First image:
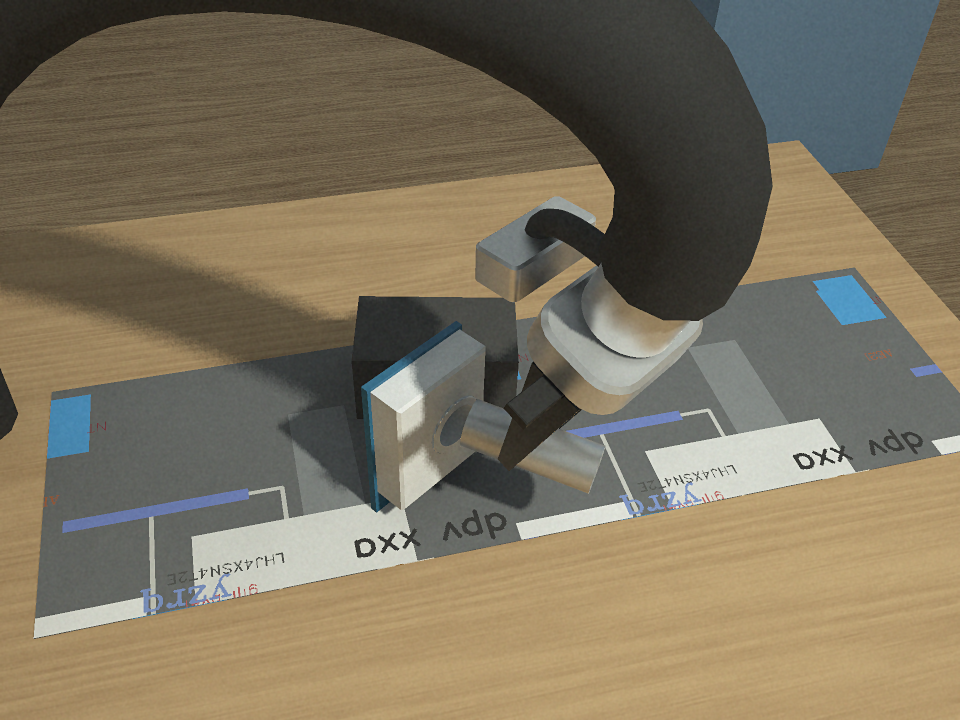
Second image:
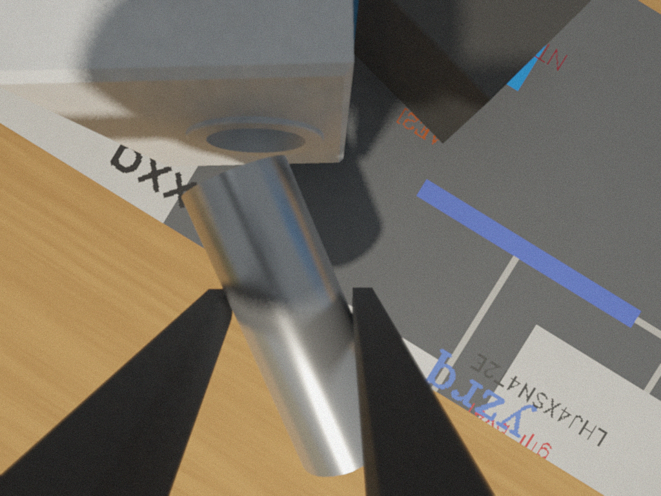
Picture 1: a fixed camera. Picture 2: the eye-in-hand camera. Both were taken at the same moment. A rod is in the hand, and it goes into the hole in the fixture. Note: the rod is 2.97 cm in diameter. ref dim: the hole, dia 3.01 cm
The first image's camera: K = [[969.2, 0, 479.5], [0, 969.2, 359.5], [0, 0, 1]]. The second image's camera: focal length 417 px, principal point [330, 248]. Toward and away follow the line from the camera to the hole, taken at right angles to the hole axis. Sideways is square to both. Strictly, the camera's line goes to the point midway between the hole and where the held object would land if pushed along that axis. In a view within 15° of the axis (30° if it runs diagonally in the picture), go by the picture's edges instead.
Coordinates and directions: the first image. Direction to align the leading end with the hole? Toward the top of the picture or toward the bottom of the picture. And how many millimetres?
6 mm down
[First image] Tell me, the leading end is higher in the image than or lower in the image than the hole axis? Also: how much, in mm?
6 mm higher
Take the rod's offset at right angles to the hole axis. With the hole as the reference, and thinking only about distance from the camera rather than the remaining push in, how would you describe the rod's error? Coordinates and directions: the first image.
Closer to the camera than the target
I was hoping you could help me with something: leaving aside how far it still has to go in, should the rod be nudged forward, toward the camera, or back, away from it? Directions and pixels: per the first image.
back
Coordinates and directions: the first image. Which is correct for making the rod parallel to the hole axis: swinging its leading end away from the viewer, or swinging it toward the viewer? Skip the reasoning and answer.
away
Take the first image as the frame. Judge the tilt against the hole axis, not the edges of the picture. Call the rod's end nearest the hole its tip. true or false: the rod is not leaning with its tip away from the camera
true
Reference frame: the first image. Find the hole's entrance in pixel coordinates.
[456, 425]
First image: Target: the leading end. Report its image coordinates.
[469, 422]
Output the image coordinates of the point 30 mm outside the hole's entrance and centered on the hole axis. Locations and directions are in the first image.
[492, 451]
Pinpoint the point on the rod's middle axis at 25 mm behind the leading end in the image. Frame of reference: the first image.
[508, 436]
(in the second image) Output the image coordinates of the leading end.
[235, 177]
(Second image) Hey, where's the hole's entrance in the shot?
[257, 141]
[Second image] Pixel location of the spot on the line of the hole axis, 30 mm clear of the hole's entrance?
[259, 239]
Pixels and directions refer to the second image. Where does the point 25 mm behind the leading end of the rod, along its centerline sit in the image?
[272, 262]
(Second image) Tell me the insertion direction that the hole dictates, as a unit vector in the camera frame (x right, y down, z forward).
[-0.02, -1.00, -0.01]
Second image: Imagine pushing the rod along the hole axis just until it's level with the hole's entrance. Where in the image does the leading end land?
[233, 127]
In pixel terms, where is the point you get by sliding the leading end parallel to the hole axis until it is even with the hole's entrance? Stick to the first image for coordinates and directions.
[453, 410]
